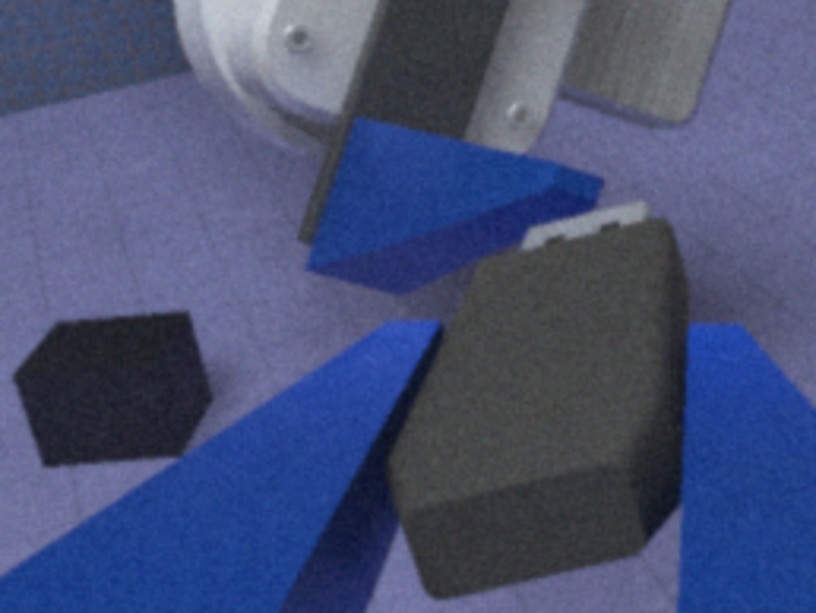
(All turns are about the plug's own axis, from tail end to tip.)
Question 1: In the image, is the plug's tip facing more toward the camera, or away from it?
Away
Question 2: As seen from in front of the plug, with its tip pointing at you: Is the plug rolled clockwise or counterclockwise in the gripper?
Clockwise
